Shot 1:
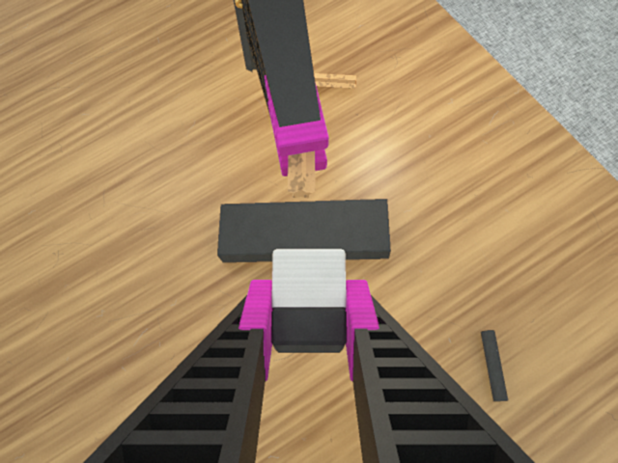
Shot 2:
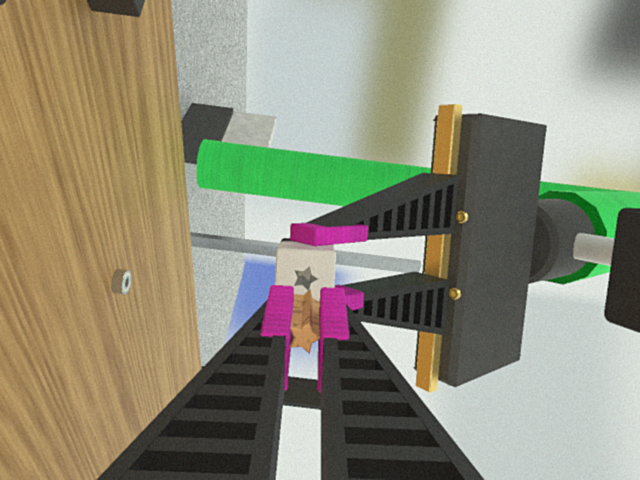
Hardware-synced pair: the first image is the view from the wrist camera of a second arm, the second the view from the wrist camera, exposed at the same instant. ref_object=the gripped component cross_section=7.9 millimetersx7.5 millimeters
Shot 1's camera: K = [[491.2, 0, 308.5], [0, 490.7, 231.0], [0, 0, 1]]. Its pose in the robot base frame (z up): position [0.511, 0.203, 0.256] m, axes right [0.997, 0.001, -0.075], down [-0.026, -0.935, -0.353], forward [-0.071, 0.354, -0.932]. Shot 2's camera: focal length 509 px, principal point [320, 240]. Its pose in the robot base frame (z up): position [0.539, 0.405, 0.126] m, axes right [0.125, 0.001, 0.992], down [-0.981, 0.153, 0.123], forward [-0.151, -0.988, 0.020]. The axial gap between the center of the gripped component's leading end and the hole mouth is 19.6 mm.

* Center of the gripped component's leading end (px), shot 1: [301, 194]
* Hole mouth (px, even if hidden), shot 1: [309, 259]
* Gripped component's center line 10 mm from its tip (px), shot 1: [301, 163]
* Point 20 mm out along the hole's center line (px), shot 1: [309, 193]
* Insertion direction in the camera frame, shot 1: [0.00, 0.94, -0.34]
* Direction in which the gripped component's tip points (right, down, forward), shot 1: [0.00, 0.94, -0.34]
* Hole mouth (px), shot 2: [305, 278]
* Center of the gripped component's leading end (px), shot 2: [306, 301]
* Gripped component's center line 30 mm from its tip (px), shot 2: [304, 337]
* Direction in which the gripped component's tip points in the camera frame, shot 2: [-0.01, -0.15, 0.99]
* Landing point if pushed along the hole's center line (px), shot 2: [306, 285]
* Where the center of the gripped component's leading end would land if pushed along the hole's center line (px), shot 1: [300, 258]
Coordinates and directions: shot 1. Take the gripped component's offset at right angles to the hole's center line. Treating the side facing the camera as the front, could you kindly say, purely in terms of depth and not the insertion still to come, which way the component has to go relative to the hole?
Toward the back
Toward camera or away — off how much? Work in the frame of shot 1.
0.7 mm toward the camera.
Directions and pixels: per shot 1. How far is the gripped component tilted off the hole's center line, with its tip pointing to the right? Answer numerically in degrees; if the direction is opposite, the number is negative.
0.0
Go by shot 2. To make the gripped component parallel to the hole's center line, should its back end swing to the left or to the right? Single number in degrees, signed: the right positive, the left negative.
0.0
